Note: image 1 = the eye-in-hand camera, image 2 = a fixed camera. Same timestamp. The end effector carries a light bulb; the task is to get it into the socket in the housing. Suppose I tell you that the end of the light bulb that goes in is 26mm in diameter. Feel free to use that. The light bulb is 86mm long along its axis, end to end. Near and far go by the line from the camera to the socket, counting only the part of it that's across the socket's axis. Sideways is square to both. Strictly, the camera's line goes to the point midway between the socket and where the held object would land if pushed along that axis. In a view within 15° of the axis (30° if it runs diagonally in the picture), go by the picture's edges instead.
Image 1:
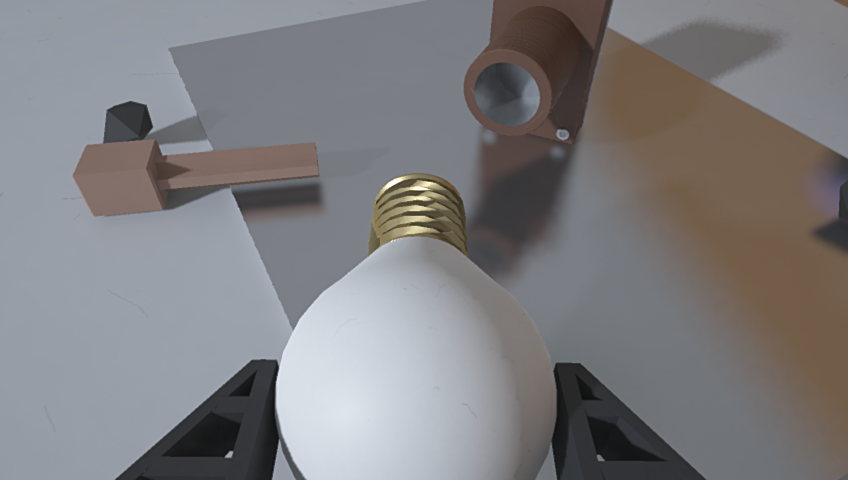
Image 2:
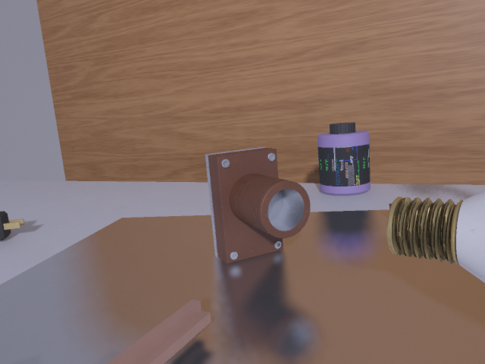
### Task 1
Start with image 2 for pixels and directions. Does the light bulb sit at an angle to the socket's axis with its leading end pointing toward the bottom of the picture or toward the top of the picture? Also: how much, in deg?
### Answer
down, 10°
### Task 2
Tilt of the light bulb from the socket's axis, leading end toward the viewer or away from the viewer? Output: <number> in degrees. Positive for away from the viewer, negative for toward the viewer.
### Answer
-23
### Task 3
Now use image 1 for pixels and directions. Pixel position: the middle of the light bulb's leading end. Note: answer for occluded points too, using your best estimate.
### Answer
[418, 207]
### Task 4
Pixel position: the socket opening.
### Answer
[506, 95]
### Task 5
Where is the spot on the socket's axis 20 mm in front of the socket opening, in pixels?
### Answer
[488, 119]
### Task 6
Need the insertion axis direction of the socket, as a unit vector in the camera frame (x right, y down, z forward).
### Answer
[0.42, -0.62, 0.66]
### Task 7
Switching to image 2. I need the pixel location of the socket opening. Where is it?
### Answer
[286, 209]
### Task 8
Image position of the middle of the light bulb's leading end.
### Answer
[396, 225]
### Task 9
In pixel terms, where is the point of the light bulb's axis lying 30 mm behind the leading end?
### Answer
[475, 233]
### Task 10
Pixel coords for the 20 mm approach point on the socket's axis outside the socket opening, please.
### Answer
[304, 216]
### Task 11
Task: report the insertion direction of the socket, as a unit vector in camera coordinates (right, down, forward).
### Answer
[-0.43, -0.12, 0.89]
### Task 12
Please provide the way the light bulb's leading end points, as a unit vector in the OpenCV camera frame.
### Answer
[-0.77, -0.04, 0.64]
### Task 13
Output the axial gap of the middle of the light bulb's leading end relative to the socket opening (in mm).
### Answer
86.6 mm
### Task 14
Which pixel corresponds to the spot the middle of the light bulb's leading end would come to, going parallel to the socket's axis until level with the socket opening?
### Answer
[289, 195]
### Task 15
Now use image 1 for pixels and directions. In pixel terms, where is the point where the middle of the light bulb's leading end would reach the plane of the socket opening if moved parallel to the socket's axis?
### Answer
[515, 76]
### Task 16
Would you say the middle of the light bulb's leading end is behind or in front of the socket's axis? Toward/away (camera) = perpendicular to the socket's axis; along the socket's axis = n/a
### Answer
in front
